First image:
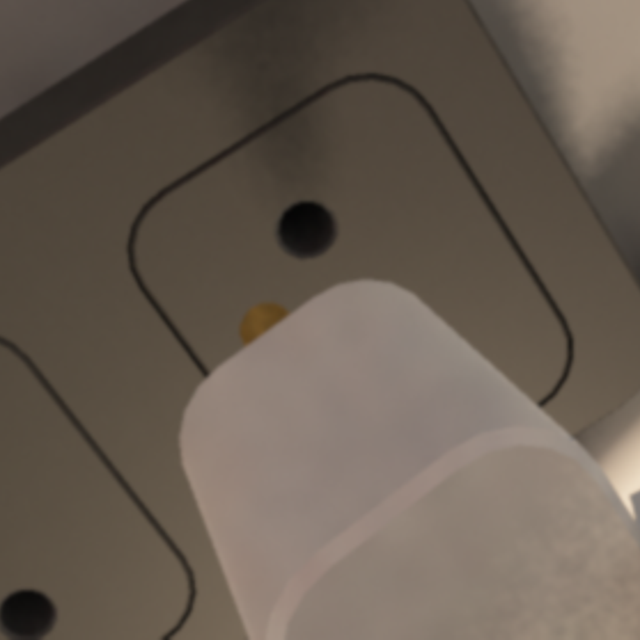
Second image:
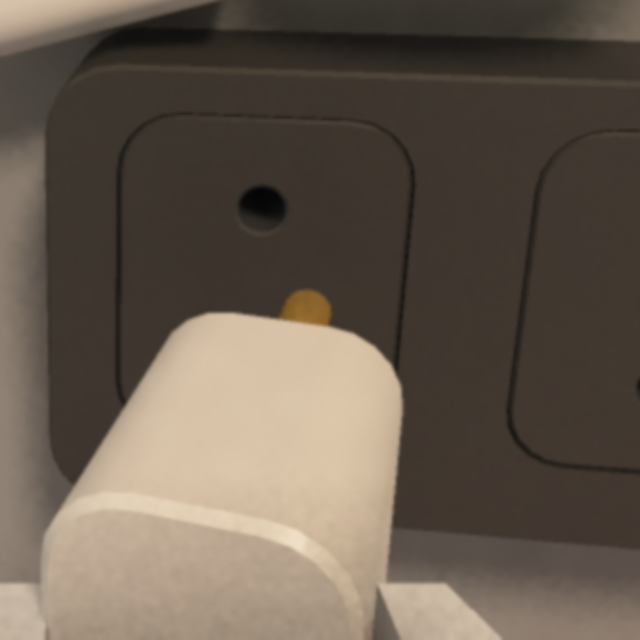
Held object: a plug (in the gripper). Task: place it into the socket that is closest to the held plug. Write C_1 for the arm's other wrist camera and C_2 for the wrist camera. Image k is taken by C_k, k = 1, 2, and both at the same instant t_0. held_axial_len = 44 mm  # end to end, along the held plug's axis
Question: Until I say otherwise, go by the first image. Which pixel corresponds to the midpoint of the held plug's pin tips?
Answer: (327, 413)
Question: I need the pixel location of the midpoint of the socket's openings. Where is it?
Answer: (357, 304)
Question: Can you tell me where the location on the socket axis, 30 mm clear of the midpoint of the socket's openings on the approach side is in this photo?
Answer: (406, 458)
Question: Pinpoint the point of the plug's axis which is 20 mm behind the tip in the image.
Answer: (401, 520)
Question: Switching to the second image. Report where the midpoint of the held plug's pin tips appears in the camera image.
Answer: (302, 397)
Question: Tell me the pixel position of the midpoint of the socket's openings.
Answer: (257, 288)
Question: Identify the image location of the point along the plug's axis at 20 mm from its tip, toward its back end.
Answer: (263, 512)
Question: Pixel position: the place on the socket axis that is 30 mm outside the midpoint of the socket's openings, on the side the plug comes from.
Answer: (252, 422)
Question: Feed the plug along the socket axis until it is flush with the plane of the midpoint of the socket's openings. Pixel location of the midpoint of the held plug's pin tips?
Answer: (298, 308)
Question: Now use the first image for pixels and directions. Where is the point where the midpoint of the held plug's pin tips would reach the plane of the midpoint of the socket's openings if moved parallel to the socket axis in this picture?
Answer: (304, 312)
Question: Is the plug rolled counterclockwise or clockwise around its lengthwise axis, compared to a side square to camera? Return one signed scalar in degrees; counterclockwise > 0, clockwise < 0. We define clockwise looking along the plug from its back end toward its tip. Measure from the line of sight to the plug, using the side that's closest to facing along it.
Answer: 1
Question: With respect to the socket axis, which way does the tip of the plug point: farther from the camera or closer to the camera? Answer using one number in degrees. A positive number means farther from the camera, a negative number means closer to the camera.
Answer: 3
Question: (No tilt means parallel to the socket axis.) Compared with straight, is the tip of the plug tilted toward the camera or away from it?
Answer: The tip is tilted 3° away from the camera.
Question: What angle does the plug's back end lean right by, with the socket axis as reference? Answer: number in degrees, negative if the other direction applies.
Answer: 10
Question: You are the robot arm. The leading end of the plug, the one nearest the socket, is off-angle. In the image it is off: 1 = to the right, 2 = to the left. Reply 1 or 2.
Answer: 2
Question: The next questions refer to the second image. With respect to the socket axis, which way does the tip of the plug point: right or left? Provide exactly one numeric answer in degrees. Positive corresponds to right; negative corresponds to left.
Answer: 10
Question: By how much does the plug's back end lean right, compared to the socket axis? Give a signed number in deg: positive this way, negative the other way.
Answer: -10
